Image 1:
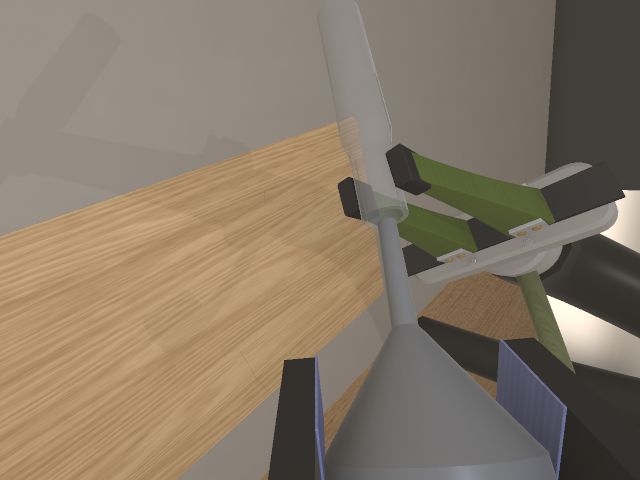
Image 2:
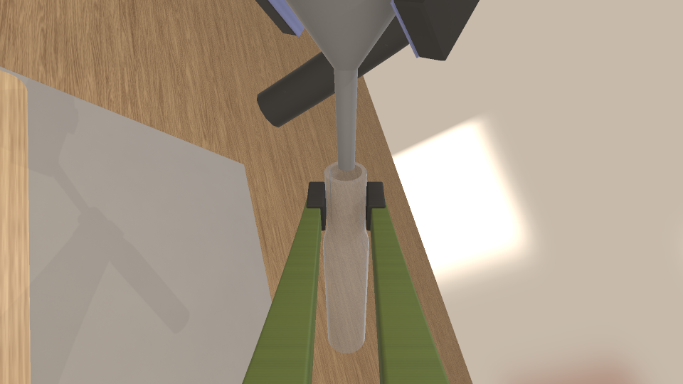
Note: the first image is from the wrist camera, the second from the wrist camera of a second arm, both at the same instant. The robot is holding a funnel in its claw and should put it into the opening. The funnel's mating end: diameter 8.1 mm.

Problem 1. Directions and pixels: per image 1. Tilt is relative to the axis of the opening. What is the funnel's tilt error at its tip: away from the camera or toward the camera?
The tip is off by 5° away from the camera.
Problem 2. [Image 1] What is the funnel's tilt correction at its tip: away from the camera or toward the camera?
The tip needs 5° toward the camera.
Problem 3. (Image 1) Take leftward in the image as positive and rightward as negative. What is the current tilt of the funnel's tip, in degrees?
-3°
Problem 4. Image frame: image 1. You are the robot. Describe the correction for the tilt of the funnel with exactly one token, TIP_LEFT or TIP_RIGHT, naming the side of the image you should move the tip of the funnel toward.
TIP_LEFT
